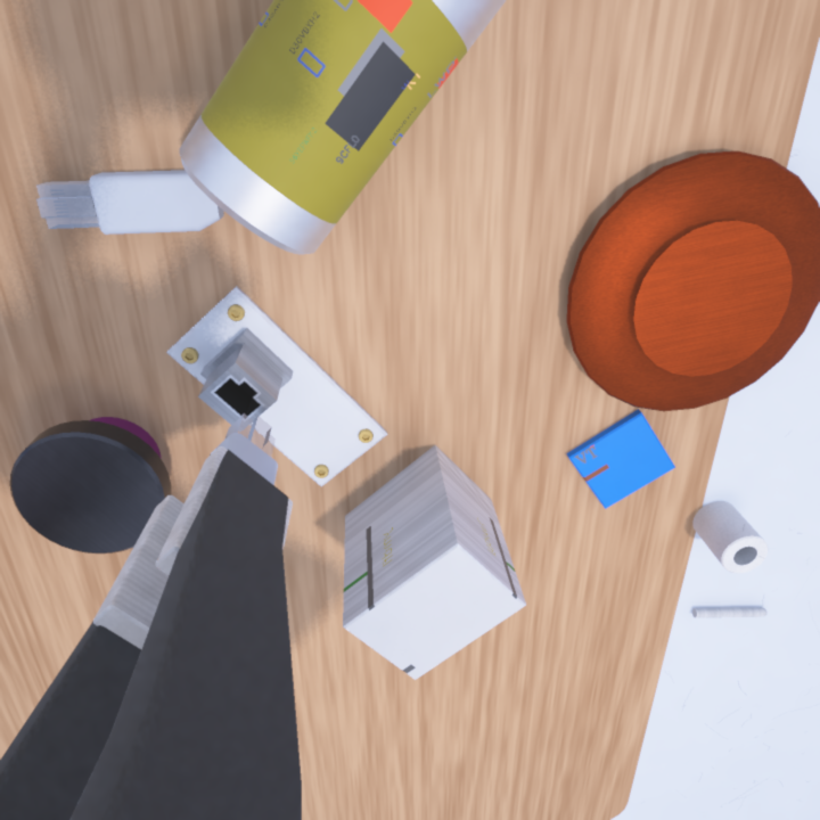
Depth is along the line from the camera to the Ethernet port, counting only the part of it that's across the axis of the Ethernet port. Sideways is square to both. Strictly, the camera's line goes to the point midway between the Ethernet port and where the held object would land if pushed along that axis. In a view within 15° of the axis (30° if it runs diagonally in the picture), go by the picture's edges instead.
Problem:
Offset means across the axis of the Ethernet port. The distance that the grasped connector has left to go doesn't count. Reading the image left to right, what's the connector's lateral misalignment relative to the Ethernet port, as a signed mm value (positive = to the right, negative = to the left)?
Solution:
+7.0 mm
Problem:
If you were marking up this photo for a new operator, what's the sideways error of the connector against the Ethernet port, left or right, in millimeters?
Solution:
Right, 7.0 mm
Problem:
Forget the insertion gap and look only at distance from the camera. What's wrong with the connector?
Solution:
Too far from the camera.
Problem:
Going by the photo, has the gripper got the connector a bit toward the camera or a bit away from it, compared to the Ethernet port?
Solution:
A bit away from the camera, 3.7 mm.
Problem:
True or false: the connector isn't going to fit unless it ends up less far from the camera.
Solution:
True
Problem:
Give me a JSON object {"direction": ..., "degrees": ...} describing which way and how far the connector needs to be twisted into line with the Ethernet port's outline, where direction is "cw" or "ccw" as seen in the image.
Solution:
{"direction": "cw", "degrees": 3}
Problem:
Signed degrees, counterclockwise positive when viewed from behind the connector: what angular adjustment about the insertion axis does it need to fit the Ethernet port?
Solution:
-3
